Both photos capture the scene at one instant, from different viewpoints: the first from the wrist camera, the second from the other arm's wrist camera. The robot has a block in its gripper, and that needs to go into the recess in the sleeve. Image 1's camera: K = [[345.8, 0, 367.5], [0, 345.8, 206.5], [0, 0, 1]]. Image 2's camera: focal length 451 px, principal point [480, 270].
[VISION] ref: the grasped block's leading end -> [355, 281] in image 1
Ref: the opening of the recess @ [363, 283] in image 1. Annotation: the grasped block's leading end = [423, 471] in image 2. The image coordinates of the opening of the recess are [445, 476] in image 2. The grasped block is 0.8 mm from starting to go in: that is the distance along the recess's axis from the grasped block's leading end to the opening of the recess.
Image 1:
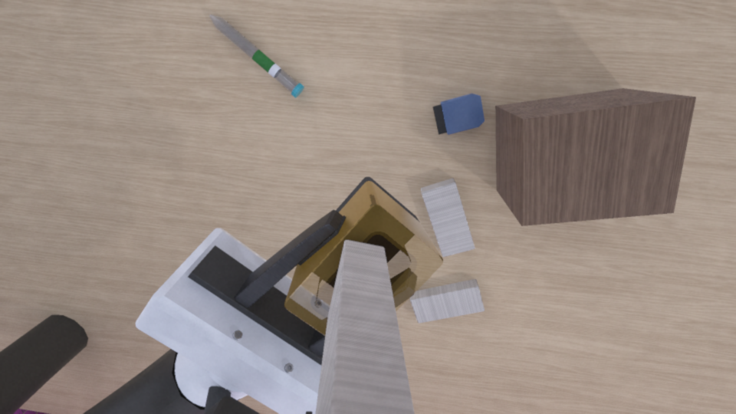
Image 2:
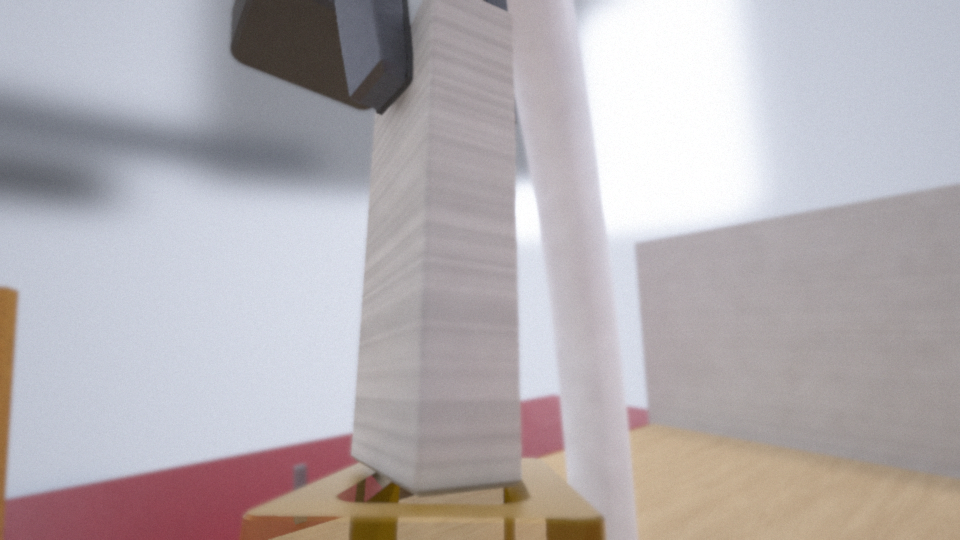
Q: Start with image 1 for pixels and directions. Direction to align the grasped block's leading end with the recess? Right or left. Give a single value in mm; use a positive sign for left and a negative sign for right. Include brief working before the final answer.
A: Tip at [355, 281], recess at [363, 283]
Gap along the axis ≈ 0.8 mm
Pushed straight in, it lands at [355, 280]
Its miss has a component of 7.9 px left
Scale that way ≈ 2.51 px/mm
Offset = 7.9 / 2.51 = 3.1 mm
Answer: -3.1

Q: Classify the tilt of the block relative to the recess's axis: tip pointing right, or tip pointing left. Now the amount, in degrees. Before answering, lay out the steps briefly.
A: Tip at [355, 281]
50 mm back along its center line: [354, 381]
If it were straight, that would be at [359, 376]
The difference has a component of 5.5 px left
At about 3.9 px/mm, that's 5.5 / 3.9 = 1.4 mm
Its back end leans asin(1.4 / 50) = 2° that way, so its tip points right
Answer: Right, 2°

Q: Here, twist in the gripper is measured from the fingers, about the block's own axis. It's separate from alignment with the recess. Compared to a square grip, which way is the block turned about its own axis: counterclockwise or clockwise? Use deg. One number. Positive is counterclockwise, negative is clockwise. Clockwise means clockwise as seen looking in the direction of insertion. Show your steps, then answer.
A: Across its tip, its midline runs from [338, 278] to [372, 284]
Square in the fingers, that would run from [338, 282] to [372, 281]
So it's rolled about 14° clockwise
Answer: -14

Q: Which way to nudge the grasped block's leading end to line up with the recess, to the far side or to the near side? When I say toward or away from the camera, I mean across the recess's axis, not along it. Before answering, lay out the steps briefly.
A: Image 1: tip at [355, 281], recess at [363, 283]
Image 2: tip at [423, 471], recess at [445, 476]
Let g be the gap along the axis, d the offset away from image 1's camera, and s the offset to the right in image 1
s ≈ -3.2 mm
In image 1 it looks -1.1 mm out along the axis: 0.48 g + 0.88 d + 0.02 s = -1.1
In image 2 it looks 0.7 mm out along the axis: 0.99 g - 0.1 d + 0.08 s = 0.7
Solving: g = 0.8 mm, d = -1.6 mm
Answer: Far side

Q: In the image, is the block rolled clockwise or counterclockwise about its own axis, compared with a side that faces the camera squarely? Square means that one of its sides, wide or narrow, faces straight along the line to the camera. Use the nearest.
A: Clockwise

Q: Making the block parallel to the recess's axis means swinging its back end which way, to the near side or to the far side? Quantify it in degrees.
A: Near side, 1°

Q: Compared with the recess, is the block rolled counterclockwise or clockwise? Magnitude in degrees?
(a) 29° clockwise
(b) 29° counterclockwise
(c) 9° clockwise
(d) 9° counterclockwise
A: b

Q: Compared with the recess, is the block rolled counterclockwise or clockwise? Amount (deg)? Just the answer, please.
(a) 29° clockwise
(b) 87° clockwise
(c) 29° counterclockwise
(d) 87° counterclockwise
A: c
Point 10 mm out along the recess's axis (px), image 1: [364, 297]
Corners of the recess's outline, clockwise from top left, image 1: [377, 233], [415, 263], [350, 330], [312, 303]
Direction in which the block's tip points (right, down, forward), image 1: [-0.03, -0.30, 0.95]
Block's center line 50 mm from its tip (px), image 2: [432, 182]
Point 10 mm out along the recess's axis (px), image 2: [446, 410]
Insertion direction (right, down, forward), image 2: [-0.01, 0.96, -0.29]
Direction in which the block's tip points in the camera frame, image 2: [0.00, 0.97, -0.26]
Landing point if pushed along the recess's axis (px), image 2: [423, 477]

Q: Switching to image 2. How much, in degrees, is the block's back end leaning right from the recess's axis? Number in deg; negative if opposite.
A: 0

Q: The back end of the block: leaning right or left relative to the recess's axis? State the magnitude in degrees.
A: 0°
